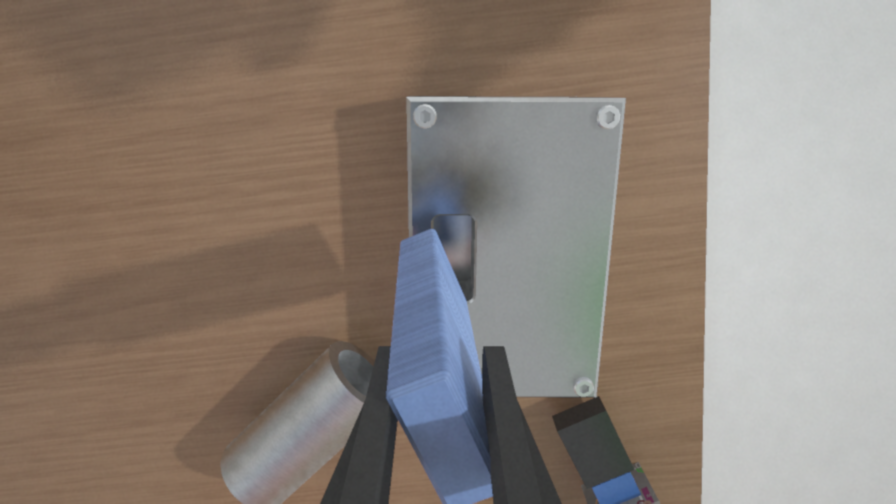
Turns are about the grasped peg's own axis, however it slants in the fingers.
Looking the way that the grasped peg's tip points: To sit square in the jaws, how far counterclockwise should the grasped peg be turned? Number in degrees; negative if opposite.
-22
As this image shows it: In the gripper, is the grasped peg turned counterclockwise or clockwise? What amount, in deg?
22° counterclockwise
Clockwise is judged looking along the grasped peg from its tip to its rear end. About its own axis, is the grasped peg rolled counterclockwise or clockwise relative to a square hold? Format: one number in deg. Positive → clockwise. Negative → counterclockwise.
22
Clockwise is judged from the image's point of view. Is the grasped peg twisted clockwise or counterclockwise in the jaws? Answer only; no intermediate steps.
counterclockwise
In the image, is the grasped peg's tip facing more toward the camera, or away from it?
away
